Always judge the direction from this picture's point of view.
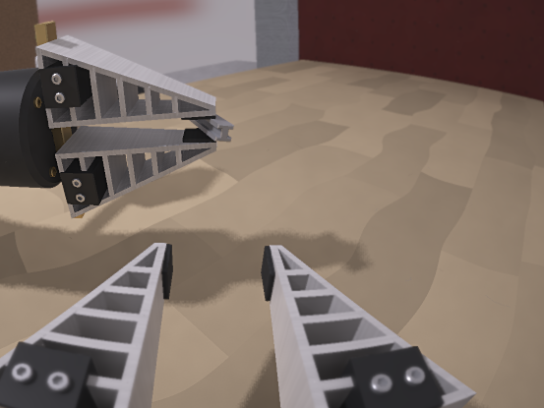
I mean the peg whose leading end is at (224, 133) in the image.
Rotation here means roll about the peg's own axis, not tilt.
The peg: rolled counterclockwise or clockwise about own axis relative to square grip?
clockwise
